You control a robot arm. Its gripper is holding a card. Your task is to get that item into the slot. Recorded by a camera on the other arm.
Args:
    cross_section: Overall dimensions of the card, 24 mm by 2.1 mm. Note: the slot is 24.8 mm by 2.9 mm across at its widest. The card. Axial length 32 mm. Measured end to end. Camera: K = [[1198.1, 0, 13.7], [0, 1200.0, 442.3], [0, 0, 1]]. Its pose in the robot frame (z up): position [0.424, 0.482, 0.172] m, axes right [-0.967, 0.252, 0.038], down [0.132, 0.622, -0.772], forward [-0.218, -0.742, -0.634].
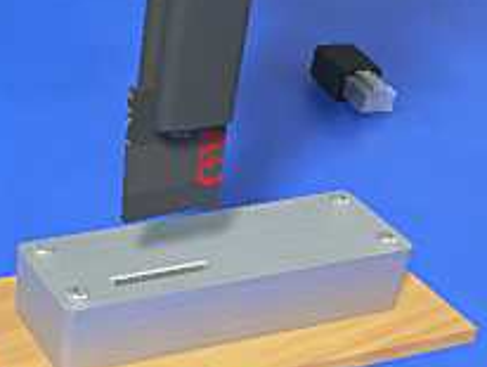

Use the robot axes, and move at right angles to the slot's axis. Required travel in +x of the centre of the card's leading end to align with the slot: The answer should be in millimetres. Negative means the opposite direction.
0.0
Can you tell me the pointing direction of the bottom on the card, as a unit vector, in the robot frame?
[-0.05, -0.01, -1.00]
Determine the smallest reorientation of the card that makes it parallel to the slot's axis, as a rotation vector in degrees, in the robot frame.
[1, -3, 0]
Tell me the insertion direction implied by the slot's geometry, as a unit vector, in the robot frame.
[0.00, 0.00, -1.00]
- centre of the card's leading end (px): (169, 212)
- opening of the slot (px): (161, 273)
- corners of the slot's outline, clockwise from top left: (112, 278), (204, 262), (210, 268), (117, 284)
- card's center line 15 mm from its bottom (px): (175, 152)
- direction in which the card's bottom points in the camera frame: [0.01, 0.76, 0.65]
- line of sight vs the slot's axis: 59°
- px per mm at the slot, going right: 4.2
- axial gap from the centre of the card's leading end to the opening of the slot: 16.4 mm
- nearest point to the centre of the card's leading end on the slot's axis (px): (170, 212)
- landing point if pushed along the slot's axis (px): (161, 273)
